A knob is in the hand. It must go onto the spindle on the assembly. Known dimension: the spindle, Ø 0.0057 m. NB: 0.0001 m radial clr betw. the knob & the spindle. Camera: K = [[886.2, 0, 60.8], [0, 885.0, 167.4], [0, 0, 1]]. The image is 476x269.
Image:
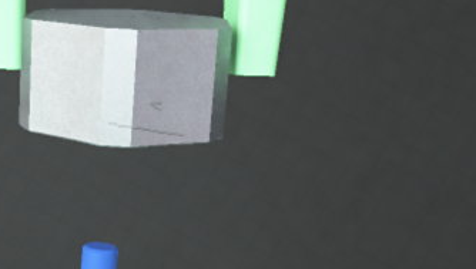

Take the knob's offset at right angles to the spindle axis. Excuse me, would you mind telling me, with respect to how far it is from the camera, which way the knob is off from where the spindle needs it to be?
Too far from the camera
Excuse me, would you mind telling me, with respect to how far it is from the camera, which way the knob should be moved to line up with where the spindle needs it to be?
Nearer the camera
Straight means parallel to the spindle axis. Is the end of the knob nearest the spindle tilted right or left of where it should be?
right
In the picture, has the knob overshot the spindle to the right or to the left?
It has overshot to the right.
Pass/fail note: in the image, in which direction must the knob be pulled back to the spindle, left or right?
Left
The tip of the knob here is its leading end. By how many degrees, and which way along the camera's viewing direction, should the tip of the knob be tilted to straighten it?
6° toward the camera
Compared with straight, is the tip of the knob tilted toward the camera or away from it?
The tip is tilted 6° away from the camera.
